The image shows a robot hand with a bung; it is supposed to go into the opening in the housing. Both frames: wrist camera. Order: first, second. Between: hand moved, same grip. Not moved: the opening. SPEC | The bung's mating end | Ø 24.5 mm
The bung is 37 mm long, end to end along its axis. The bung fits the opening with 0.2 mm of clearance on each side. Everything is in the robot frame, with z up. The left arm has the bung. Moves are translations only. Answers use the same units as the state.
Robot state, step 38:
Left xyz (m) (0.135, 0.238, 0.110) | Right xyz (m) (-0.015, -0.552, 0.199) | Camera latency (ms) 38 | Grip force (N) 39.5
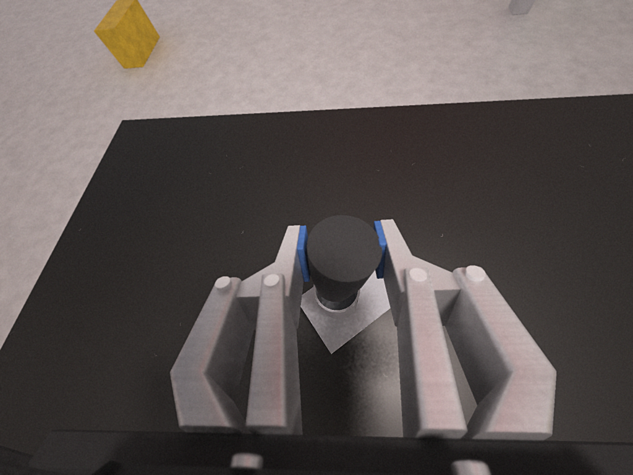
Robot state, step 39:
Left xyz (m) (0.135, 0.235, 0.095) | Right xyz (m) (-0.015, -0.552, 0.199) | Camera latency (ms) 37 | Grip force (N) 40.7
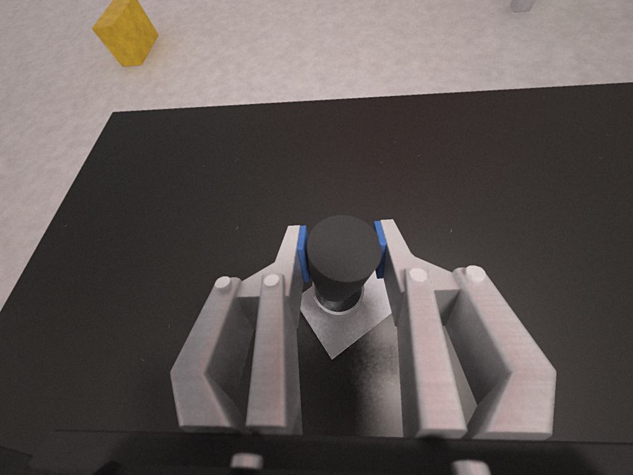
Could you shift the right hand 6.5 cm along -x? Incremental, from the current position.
(-0.065, 0.000, 0.000)
